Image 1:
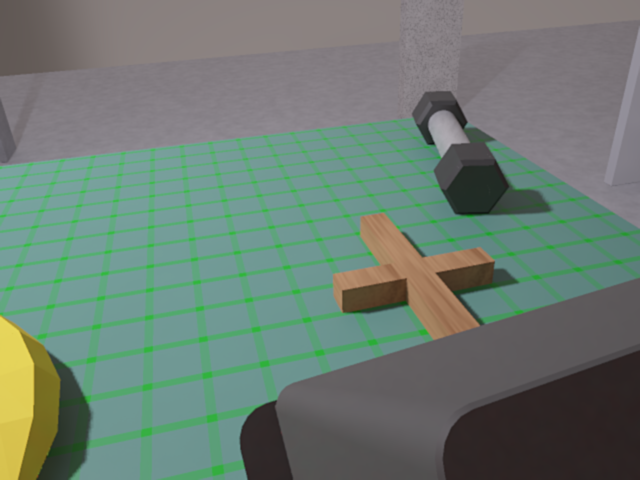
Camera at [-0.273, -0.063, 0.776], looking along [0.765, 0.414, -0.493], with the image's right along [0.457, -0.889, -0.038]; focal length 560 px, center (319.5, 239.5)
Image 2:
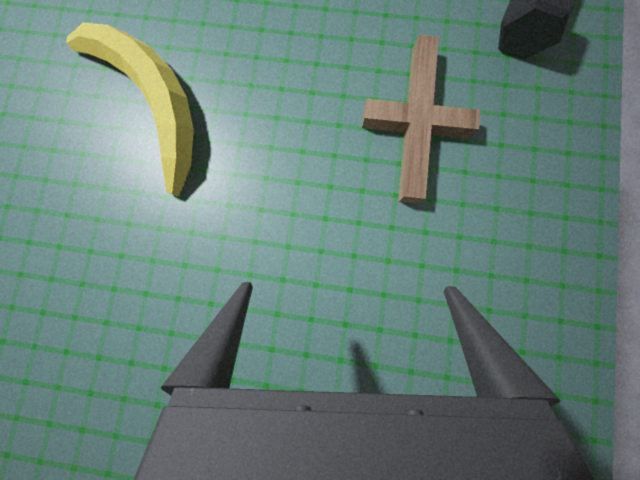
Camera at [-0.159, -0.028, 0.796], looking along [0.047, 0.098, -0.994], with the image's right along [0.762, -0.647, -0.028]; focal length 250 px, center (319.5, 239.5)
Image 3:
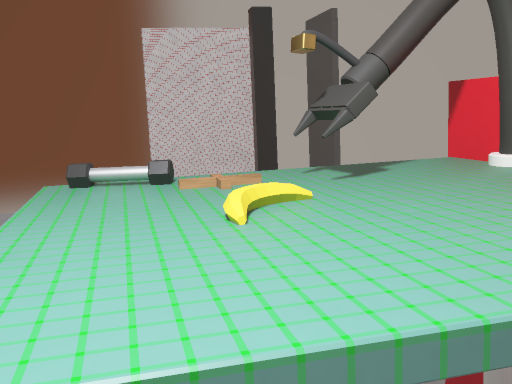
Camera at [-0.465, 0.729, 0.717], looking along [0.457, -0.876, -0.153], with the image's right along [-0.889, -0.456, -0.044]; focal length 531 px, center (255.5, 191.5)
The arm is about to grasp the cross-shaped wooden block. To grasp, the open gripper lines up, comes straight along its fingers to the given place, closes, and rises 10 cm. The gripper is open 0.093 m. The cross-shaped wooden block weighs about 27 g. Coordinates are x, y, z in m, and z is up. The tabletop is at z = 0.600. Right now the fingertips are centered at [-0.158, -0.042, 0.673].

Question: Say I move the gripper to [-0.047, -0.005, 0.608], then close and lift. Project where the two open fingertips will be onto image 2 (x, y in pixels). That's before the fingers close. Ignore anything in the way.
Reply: [357, 149] and [478, 150]

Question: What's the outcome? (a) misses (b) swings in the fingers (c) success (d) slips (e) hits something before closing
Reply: c

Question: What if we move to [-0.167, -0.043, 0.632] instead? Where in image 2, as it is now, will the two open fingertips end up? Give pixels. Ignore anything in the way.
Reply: [261, 290] and [405, 293]

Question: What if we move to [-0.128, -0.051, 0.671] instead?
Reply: [311, 259] and [502, 262]

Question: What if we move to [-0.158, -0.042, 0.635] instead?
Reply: [269, 280] and [416, 283]

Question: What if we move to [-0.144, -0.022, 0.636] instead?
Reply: [266, 243] and [411, 246]

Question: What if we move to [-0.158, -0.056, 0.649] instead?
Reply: [279, 300] and [442, 304]

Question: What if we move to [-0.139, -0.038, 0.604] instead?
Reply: [294, 259] and [417, 261]

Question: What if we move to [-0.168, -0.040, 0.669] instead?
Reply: [237, 294] and [423, 298]
